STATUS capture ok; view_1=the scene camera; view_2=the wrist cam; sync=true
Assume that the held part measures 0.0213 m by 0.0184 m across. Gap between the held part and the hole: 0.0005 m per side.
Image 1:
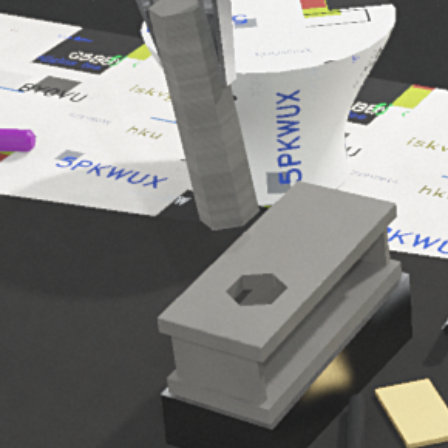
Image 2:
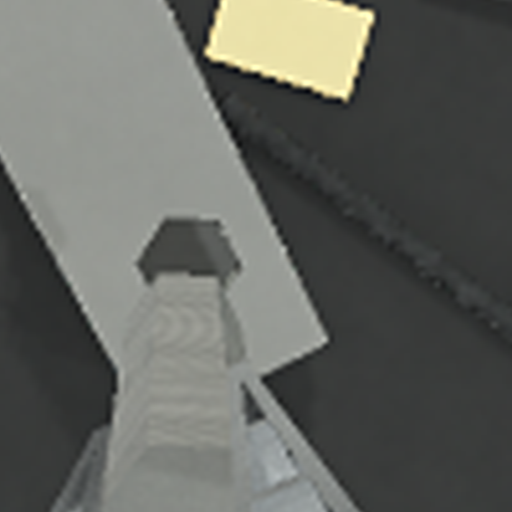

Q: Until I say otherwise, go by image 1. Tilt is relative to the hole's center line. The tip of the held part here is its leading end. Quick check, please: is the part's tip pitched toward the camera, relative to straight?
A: Yes

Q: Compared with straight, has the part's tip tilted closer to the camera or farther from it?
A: Closer to the camera.

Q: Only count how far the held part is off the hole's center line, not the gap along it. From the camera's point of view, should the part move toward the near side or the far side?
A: Toward the near side.

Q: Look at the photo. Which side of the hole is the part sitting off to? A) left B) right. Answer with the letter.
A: A

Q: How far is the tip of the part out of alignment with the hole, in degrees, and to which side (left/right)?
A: 5 degrees, right

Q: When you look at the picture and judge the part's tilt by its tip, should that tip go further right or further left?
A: The tip should go further left.

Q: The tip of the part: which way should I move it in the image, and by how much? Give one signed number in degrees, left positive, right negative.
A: 5°
